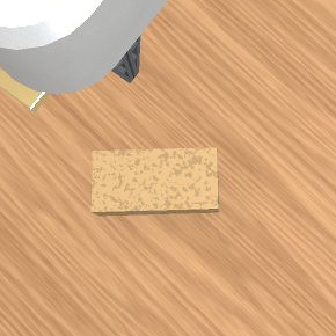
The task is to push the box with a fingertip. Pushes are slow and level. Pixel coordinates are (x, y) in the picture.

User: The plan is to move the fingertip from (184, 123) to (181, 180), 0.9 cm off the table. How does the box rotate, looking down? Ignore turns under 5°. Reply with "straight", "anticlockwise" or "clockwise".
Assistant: clockwise

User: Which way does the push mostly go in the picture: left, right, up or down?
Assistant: down
